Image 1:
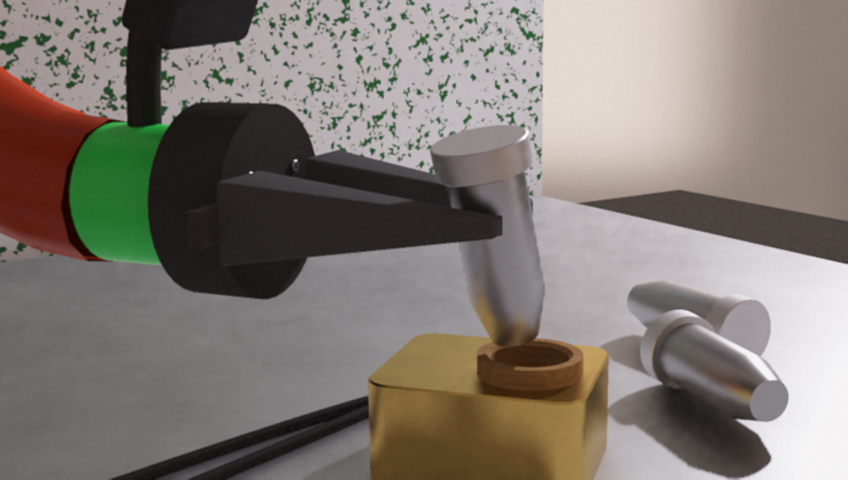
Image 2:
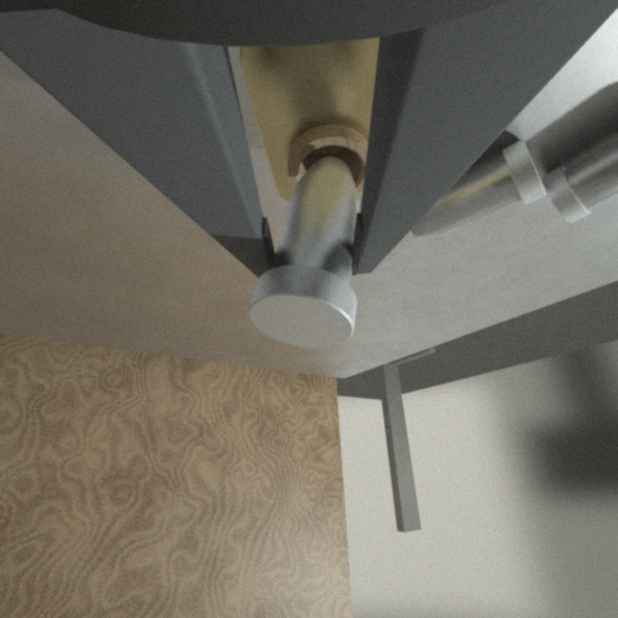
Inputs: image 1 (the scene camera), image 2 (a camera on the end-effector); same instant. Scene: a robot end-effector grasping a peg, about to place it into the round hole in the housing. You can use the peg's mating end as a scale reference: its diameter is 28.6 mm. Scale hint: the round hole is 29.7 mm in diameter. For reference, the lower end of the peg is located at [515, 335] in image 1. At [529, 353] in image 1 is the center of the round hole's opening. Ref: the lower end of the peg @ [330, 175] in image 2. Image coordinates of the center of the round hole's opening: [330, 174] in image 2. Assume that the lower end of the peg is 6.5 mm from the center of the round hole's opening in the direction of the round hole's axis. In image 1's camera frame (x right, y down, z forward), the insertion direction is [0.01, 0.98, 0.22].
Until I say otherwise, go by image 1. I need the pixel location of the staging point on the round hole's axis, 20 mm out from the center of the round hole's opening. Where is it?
[530, 302]

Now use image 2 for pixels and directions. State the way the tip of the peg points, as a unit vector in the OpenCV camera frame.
[0.16, -0.84, 0.51]

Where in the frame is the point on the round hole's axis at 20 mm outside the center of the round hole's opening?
[333, 207]

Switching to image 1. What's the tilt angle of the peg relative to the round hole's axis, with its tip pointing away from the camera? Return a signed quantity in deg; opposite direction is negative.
9

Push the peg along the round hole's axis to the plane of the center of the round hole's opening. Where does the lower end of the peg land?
[515, 352]

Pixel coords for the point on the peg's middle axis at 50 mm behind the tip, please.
[492, 212]

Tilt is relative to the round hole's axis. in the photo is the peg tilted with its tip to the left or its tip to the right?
right

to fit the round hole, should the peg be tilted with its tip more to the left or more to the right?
left

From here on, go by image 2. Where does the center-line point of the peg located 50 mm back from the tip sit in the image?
[313, 260]

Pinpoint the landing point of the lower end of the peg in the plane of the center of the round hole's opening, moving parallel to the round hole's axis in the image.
[329, 164]

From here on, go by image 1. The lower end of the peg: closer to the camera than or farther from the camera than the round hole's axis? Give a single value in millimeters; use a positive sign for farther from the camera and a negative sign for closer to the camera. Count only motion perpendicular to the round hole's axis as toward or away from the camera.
1

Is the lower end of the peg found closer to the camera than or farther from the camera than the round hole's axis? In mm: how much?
Farther, 1 mm

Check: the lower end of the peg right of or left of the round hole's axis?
Left

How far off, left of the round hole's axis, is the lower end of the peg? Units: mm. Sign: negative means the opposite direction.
6
